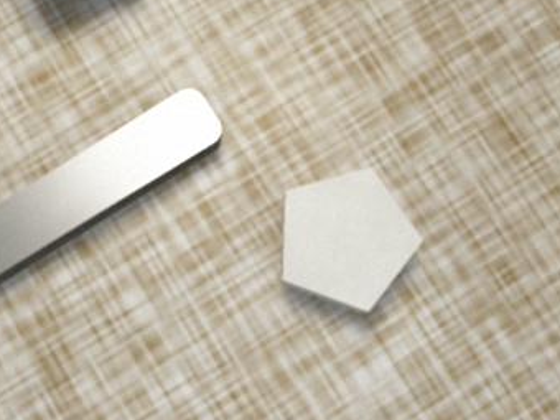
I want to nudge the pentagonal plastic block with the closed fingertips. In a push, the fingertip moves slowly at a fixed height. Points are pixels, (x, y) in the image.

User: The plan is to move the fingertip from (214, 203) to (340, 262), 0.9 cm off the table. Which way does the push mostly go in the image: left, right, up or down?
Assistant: right

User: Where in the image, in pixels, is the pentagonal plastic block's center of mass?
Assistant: (342, 240)

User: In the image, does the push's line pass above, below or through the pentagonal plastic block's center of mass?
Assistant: Below it

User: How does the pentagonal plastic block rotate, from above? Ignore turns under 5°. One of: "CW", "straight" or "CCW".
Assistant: CCW
